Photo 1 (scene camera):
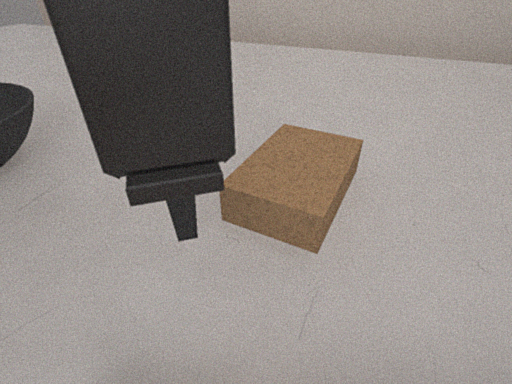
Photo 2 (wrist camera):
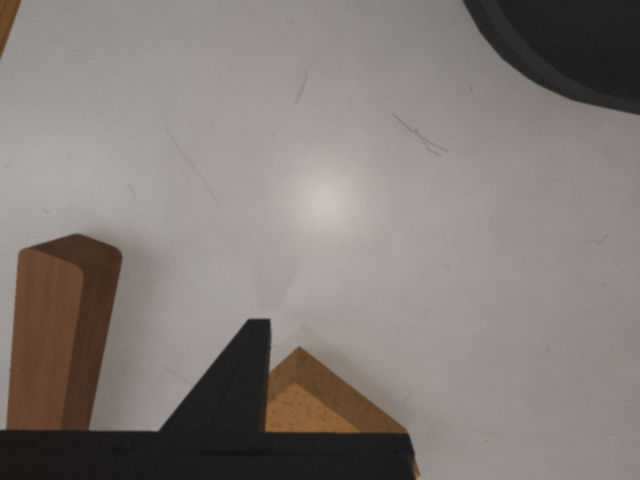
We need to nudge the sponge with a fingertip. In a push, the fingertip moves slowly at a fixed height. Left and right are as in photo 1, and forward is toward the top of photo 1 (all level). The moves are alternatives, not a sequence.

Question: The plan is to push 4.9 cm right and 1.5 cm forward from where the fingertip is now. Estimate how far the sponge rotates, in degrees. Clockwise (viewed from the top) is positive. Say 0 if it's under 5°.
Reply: -13

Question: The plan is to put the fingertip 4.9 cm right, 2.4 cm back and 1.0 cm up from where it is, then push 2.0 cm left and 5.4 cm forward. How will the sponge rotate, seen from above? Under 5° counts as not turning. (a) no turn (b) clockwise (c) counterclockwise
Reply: b

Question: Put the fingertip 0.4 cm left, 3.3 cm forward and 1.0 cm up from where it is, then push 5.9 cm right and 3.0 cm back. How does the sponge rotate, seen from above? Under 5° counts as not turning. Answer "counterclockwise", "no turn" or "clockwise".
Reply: counterclockwise

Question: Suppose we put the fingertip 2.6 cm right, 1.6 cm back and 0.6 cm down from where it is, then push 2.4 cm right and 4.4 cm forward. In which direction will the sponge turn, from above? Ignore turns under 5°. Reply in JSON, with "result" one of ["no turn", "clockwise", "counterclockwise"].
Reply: {"result": "no turn"}

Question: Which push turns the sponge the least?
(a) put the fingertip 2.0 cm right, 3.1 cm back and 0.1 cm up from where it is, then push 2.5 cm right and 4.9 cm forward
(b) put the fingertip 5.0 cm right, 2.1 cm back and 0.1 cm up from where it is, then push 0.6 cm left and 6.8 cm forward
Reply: (a)

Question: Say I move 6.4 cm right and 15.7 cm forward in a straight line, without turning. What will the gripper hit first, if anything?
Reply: The sponge

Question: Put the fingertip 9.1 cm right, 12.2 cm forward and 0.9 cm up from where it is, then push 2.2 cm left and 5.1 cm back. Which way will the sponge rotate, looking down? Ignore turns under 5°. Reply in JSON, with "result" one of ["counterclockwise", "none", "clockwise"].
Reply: {"result": "none"}

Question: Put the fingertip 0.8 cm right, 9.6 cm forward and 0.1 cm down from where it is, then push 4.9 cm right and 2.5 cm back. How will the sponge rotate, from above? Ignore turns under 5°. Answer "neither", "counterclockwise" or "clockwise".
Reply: clockwise

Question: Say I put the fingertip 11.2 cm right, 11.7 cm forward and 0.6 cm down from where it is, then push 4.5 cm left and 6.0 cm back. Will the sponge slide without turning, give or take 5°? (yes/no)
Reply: yes
